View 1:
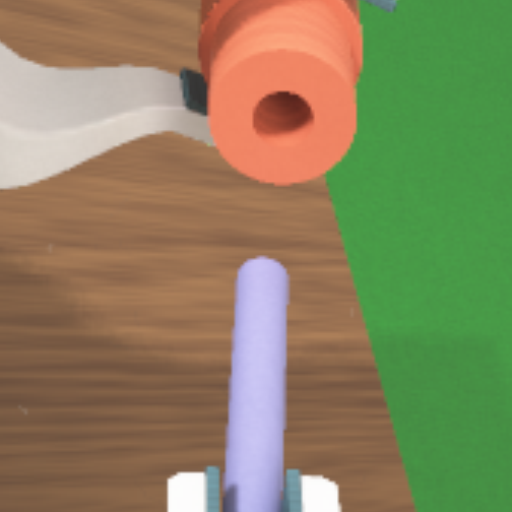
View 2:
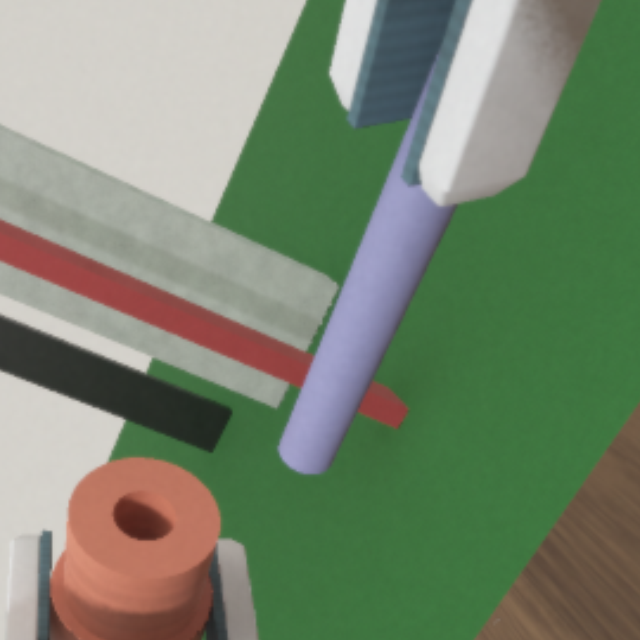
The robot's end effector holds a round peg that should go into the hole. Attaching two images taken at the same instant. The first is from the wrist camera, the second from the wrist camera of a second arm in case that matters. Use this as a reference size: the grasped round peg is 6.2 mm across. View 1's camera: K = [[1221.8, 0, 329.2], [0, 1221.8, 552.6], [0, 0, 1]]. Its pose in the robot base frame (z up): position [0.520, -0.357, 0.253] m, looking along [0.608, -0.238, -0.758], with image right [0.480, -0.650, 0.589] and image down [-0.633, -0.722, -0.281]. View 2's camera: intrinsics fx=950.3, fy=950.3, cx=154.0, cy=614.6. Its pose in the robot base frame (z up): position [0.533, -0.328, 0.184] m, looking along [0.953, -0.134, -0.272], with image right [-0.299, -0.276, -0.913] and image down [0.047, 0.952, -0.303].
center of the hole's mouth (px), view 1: [283, 119]
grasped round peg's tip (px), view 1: [262, 278]
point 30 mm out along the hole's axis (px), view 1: [288, 290]
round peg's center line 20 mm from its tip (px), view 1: [257, 396]
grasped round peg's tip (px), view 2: [306, 452]
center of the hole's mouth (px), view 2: [144, 515]
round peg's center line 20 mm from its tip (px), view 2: [370, 308]
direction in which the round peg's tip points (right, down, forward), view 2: [-0.17, 0.53, 0.83]
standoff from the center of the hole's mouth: 4.7 mm
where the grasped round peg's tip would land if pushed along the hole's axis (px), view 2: [295, 480]
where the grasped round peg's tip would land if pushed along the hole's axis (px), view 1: [262, 254]
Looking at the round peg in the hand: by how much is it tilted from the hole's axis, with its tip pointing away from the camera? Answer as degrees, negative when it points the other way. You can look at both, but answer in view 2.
0
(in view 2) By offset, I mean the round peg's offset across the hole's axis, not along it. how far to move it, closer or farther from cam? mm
closer, 10.6 mm
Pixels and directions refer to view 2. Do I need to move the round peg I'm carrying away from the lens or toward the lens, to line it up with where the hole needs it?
I need to move it toward the lens.
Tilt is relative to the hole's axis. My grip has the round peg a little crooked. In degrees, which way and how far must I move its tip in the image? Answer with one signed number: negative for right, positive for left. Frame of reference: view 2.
-3°
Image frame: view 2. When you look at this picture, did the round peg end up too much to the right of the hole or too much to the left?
right
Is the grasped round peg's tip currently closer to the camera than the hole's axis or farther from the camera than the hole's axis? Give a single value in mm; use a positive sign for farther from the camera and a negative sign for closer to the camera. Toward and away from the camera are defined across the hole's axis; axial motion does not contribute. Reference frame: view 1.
18.4
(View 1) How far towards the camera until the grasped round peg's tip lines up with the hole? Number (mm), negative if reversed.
18.4
